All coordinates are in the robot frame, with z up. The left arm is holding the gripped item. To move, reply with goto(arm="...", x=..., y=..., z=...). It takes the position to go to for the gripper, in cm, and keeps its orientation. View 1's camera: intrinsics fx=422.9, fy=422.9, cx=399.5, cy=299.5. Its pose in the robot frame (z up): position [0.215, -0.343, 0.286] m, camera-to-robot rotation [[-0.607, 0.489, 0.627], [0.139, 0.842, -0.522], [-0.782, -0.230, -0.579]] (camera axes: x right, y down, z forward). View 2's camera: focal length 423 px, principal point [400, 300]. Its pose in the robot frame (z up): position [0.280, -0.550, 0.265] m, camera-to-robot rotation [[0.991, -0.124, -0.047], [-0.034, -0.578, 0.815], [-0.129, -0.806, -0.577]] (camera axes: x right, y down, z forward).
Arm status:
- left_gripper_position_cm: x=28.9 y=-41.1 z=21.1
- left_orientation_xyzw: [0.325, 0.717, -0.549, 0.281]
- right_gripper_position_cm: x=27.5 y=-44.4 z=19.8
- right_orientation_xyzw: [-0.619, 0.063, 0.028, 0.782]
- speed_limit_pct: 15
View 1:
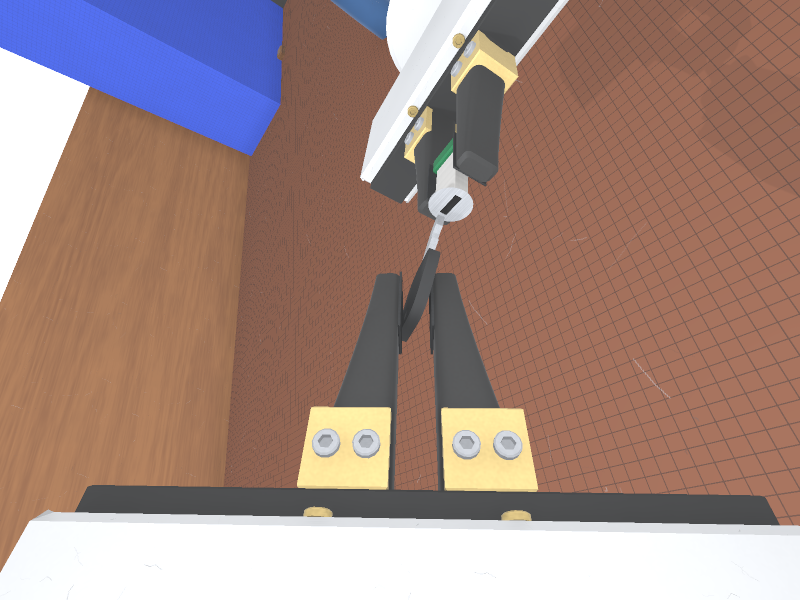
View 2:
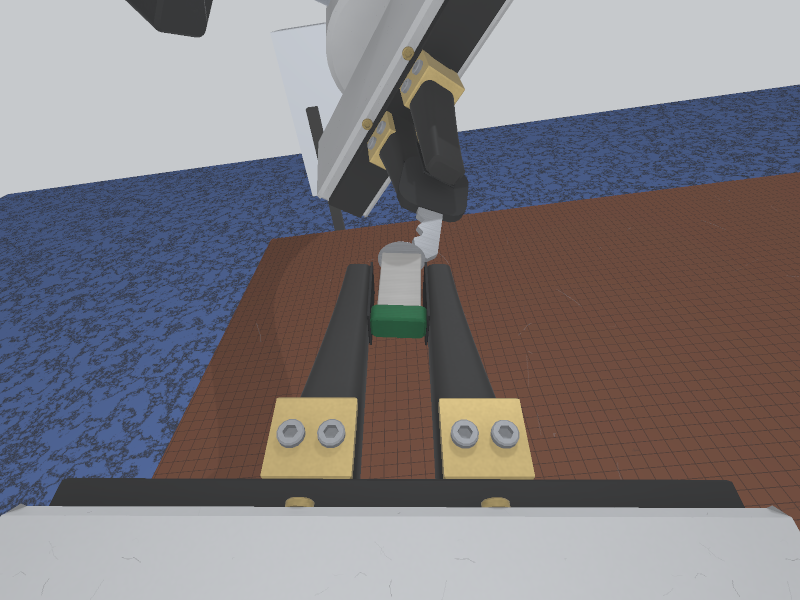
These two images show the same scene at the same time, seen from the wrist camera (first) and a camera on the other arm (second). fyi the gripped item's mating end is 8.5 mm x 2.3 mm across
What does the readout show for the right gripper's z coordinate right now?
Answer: 19.8
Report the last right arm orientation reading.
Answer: [-0.619, 0.063, 0.028, 0.782]
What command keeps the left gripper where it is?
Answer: goto(arm="left", x=28.9, y=-41.1, z=21.1)
